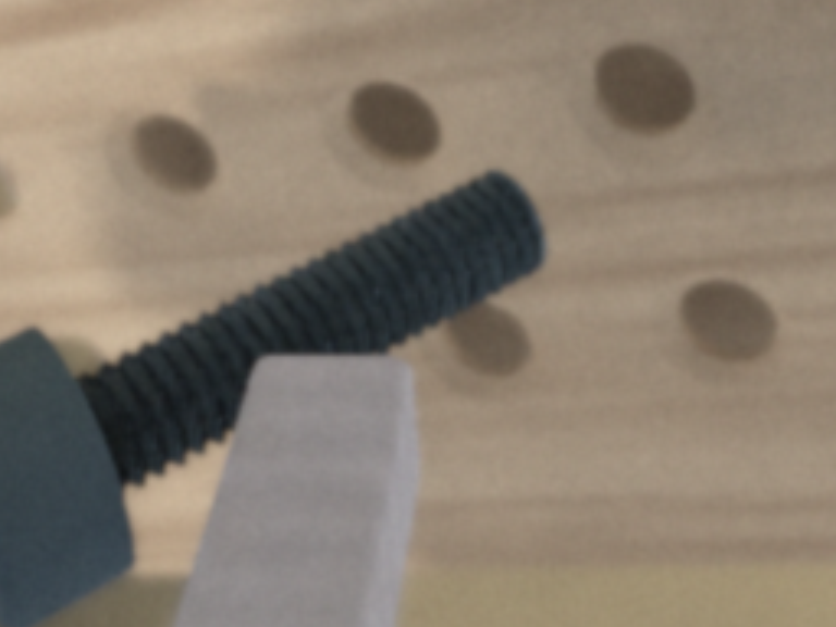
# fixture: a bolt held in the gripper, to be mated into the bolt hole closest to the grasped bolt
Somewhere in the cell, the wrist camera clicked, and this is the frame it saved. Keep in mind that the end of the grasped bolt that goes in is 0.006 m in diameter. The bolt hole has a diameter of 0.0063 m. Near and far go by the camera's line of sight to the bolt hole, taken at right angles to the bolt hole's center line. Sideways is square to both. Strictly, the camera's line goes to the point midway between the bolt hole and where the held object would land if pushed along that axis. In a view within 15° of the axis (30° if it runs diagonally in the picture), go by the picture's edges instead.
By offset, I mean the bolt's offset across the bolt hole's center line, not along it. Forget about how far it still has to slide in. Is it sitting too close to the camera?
No
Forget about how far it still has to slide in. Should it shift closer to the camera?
Yes
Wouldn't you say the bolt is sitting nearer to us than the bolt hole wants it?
No
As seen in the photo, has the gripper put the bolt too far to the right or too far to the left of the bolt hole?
It has put it too far to the left.
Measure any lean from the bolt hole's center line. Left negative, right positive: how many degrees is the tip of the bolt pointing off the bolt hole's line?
32°
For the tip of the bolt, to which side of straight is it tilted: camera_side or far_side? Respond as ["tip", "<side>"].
["tip", "camera_side"]
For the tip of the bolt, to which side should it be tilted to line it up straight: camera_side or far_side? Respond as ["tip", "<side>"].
["tip", "far_side"]
